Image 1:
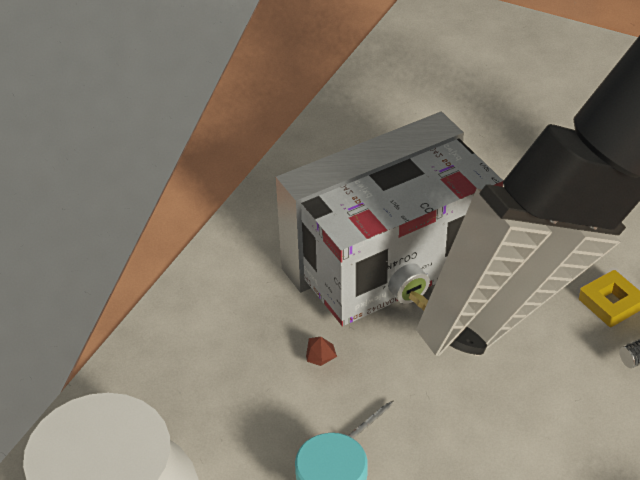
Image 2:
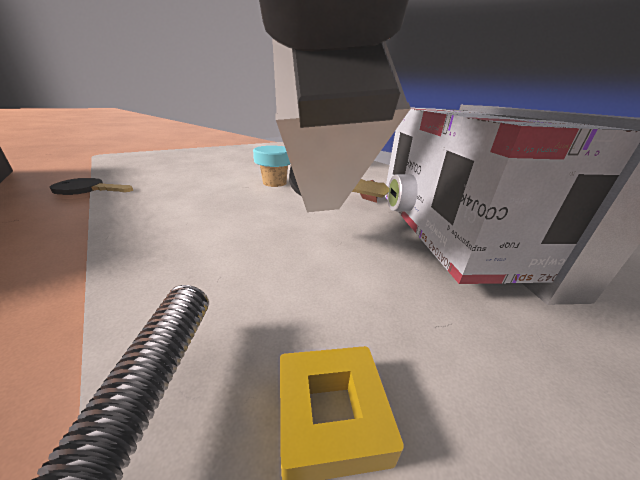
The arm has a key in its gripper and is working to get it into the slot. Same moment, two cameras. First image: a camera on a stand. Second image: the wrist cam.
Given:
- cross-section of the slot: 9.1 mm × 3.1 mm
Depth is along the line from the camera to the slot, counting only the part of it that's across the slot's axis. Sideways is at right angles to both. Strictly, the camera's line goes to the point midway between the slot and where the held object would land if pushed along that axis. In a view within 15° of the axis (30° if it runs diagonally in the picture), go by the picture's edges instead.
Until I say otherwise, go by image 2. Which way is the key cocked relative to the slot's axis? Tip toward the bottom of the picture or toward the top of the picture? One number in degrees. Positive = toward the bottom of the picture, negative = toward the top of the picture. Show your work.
Tip at (387, 190)
50 mm back along its center line: (297, 171)
If it were straight, that would be at (296, 189)
The difference has a component of 17.3 px toward the top of the picture
At about 1.97 px/mm, that's 17.3 / 1.97 = 8.8 mm
Its rear end leans asin(8.8 / 50) = 10° that way, so its tip points toward the bottom of the picture
Answer: 10
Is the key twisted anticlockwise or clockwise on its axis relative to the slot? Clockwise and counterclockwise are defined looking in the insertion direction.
Clockwise
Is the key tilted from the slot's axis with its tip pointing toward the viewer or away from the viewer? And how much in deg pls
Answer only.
3° away
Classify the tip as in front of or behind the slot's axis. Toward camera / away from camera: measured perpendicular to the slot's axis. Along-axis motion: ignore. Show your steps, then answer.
Image 2: tip at (387, 190), slot at (393, 192)
Image 1: tip at (412, 293), slot at (413, 289)
Let g be the gap along the axis, d the offset away from image 2's camera, and s the offset downward in image 2
s ≈ -1.0 mm
In image 2 it looks 3.0 mm out along the axis: 0.93 g + 0.36 d = 3.0
In image 1 it looks -2.2 mm across the axis (right is positive): -0.99 d - 0.16 s = -2.2
Solving: g = 2.3 mm, d = 2.4 mm
Answer: Behind
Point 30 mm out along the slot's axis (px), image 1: (447, 327)
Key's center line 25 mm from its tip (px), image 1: (440, 319)
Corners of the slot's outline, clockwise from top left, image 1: (406, 290), (421, 283), (421, 287), (406, 294)
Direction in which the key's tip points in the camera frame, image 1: [-0.49, -0.46, 0.74]
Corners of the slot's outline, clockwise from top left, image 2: (391, 187), (396, 193), (395, 198), (390, 192)
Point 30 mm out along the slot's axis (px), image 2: (338, 192)
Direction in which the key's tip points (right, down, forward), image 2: [0.97, 0.16, 0.18]
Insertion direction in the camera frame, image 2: [1.00, 0.00, 0.09]
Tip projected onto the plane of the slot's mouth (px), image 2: (392, 191)
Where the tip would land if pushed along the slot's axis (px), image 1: (409, 290)
